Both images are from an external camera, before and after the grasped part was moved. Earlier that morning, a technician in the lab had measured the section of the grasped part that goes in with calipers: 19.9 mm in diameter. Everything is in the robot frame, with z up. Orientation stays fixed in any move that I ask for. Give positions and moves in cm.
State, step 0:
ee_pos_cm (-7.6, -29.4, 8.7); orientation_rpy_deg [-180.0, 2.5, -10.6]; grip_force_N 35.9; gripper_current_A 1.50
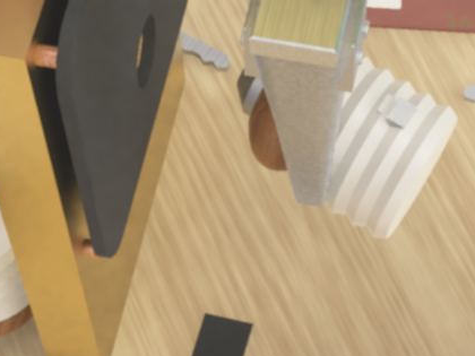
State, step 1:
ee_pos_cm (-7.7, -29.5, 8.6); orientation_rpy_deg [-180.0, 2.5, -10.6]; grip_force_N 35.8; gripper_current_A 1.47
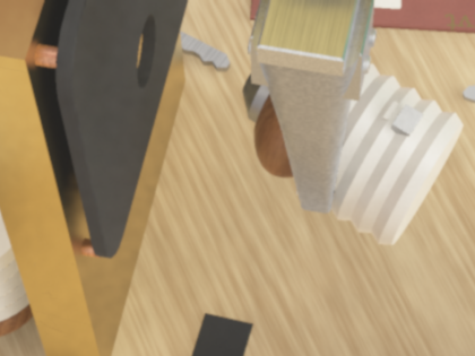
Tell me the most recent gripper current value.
1.47 A
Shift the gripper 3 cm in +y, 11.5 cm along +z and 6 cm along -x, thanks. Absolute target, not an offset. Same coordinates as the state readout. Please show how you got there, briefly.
Now at (-7.7, -29.5, 8.6)
Move by (-6.0, 3.0, 11.5)
x: -7.7 - 6.0 = -13.7
y: -29.5 + 3.0 = -26.5
z: 8.6 + 11.5 = 20.1
=> (-13.7, -26.5, 20.1)
